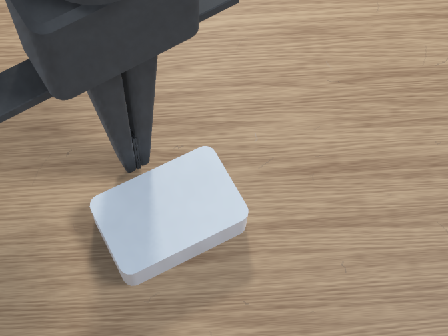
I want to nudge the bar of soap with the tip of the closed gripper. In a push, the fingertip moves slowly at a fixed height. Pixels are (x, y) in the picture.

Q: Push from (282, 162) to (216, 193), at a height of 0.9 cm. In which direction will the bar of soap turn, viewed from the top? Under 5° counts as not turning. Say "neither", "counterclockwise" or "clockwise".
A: neither
